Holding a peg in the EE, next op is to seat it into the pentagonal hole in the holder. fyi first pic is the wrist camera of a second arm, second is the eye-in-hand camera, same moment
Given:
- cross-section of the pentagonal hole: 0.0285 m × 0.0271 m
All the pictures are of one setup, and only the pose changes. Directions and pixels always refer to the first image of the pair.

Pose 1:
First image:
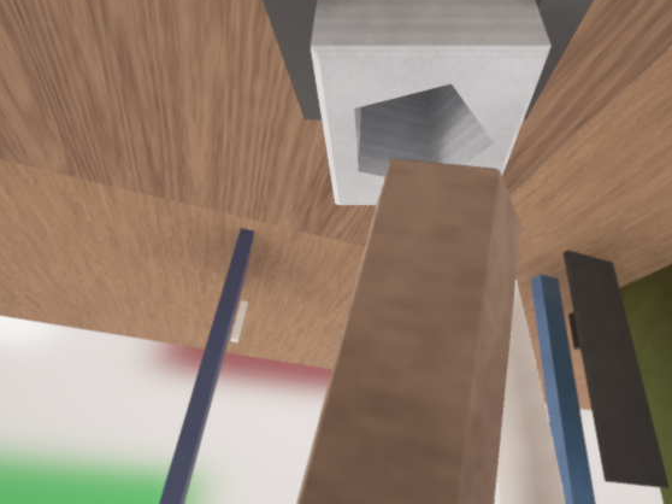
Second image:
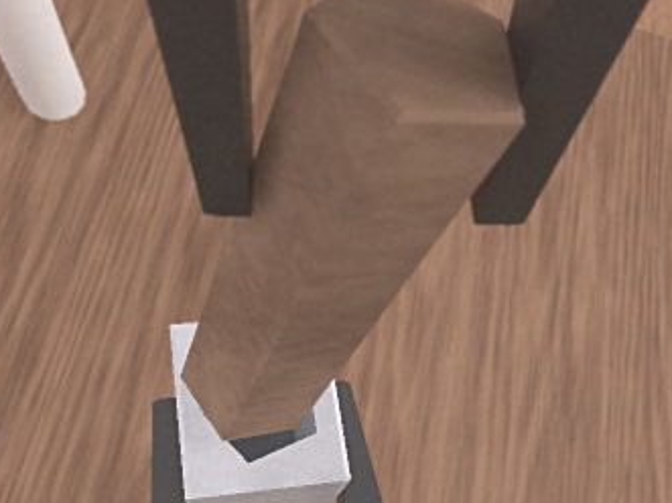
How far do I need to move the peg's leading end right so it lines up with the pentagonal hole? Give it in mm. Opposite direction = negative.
-4.3
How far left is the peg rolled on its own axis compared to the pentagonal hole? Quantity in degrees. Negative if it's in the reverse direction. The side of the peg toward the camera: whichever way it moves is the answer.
-9.7
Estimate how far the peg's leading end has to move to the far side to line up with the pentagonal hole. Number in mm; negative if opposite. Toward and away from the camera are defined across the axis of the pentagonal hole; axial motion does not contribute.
+0.2
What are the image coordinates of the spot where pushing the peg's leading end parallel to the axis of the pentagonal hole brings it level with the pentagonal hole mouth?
[439, 139]
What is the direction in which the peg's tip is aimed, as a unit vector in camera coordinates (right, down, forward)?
[0.22, -0.88, 0.43]
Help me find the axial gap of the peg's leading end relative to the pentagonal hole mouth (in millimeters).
14.1

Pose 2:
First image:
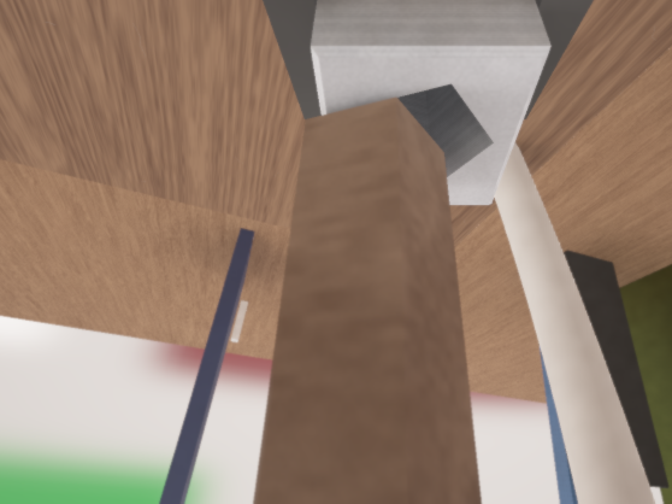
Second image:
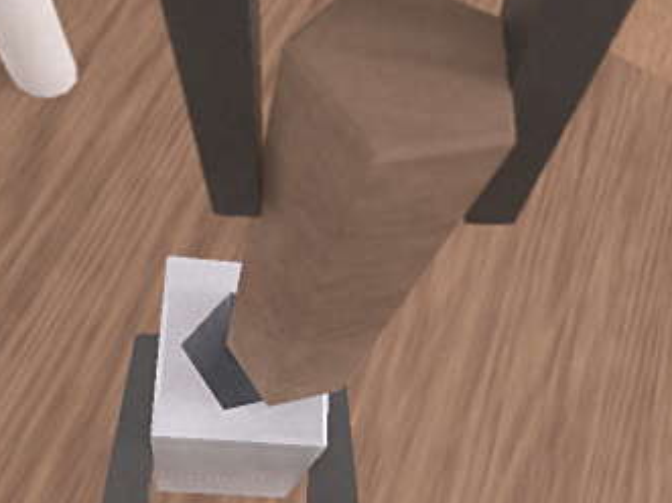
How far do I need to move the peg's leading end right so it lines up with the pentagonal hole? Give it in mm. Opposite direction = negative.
+9.2
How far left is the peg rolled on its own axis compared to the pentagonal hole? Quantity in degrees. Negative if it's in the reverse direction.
-0.6
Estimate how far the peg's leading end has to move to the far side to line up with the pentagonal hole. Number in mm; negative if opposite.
+0.5
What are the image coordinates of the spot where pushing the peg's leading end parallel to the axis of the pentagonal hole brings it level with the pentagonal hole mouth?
[371, 142]
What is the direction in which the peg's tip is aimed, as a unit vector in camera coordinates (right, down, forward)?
[0.00, -0.84, 0.54]
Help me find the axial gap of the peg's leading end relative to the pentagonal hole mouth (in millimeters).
1.7

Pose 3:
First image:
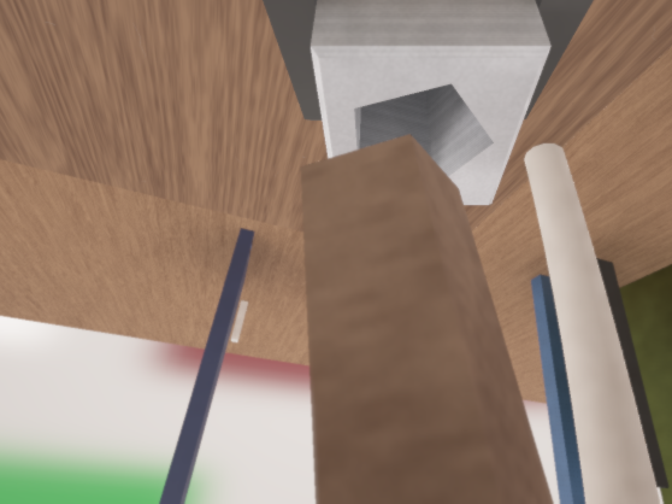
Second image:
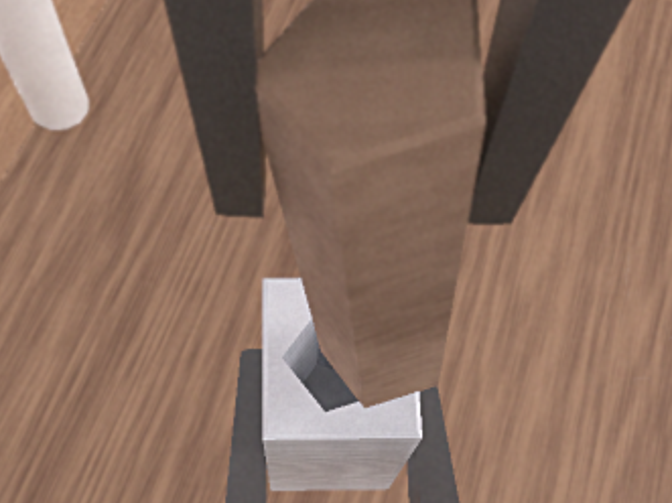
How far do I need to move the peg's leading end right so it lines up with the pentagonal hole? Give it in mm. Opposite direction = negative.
+7.9
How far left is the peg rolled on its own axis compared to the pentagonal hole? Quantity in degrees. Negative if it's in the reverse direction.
-2.7
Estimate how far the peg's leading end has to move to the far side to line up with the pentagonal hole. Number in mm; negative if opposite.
+5.4
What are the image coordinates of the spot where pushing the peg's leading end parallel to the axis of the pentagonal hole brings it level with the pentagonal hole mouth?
[376, 124]
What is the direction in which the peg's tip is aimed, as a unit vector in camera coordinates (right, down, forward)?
[-0.14, -0.83, 0.54]
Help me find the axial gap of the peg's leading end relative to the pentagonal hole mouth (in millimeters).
15.7

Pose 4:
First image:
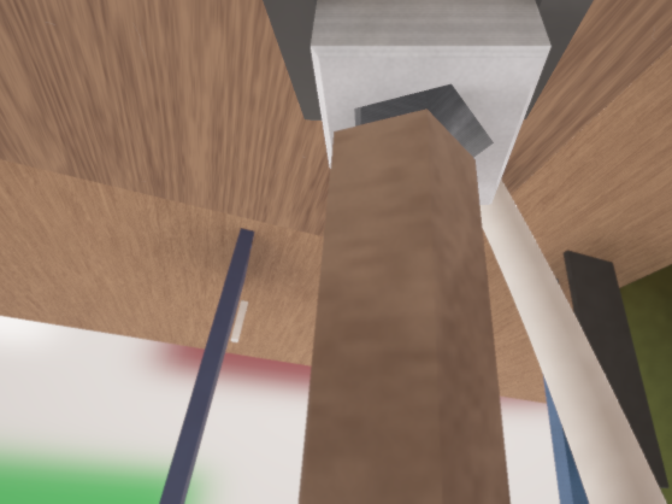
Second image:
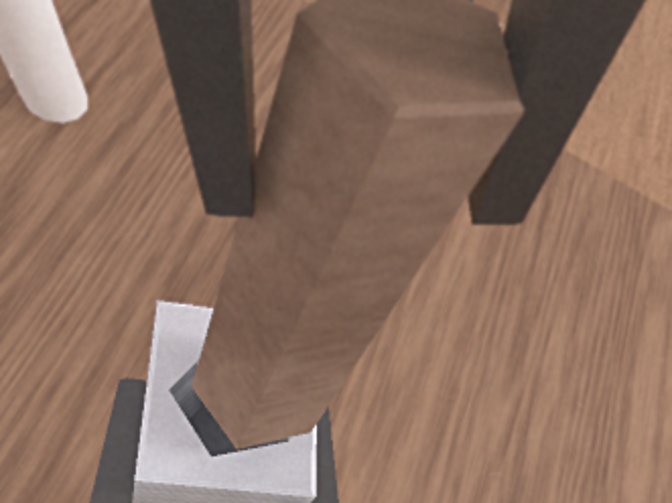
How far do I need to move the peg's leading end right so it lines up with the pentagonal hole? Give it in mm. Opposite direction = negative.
+3.6
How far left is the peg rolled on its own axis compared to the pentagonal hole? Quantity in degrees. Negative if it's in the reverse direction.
+2.3
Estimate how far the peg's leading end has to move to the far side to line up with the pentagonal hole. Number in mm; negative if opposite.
+0.9
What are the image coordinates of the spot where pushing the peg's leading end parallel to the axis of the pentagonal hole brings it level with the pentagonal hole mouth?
[399, 140]
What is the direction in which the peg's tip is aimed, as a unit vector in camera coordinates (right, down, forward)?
[0.02, -0.88, 0.47]
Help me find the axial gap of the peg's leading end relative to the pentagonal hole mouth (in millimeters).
4.1
